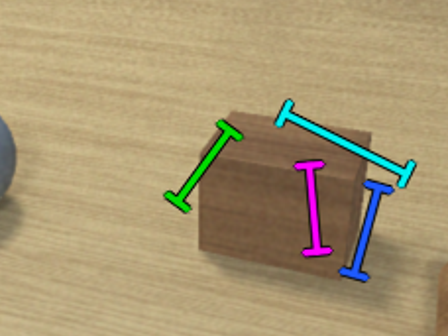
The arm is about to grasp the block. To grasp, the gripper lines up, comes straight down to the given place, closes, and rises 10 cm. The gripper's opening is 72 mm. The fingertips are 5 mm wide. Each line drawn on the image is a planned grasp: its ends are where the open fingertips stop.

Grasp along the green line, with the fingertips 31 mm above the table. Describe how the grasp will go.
The fingers miss it, and close on air.
